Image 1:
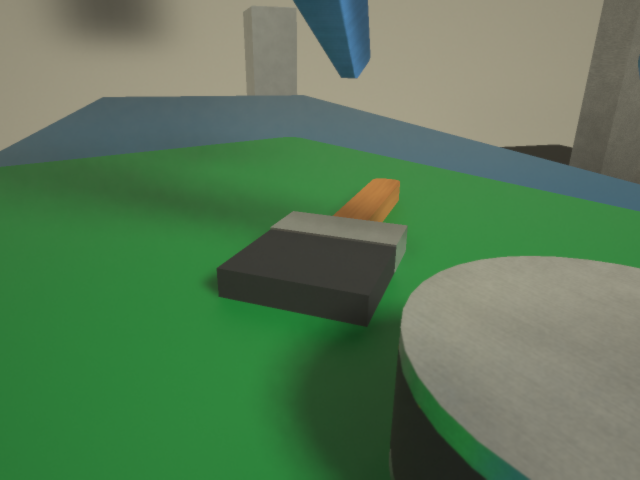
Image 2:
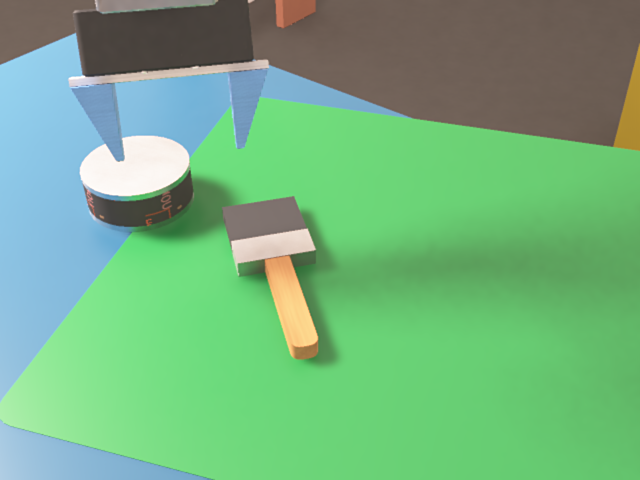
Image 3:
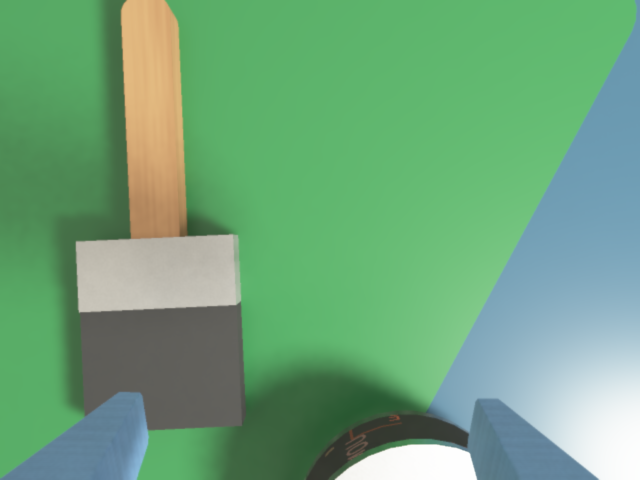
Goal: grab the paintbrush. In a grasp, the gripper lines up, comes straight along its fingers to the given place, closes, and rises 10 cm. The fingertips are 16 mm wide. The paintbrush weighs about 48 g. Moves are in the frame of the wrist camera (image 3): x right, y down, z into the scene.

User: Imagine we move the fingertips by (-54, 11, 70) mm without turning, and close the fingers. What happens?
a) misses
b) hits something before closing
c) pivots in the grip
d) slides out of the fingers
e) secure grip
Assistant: e

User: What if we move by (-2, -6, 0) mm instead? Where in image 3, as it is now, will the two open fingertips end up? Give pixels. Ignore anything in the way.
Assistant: (136, 393) and (462, 399)

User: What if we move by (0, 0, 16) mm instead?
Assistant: (165, 396) and (454, 401)

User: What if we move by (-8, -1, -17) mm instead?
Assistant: (80, 439) and (458, 445)

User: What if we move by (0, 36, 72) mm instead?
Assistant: (208, 448) and (415, 451)

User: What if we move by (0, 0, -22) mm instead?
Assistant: (108, 453) and (503, 460)

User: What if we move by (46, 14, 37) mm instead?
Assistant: (333, 422) and (583, 426)
